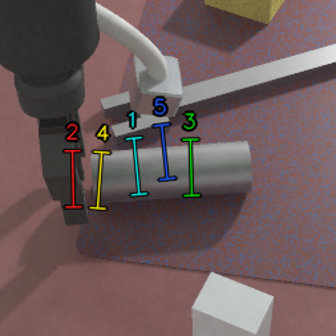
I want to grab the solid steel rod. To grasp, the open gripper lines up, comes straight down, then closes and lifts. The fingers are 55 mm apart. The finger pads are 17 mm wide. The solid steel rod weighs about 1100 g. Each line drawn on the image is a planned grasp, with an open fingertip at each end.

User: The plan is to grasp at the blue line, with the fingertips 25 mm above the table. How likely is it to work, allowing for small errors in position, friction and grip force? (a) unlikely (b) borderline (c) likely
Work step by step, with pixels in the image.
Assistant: Open fingertips: (161, 125) and (167, 178)
Way in: a finger hits the solid steel rod at (177, 169).
Answer: a
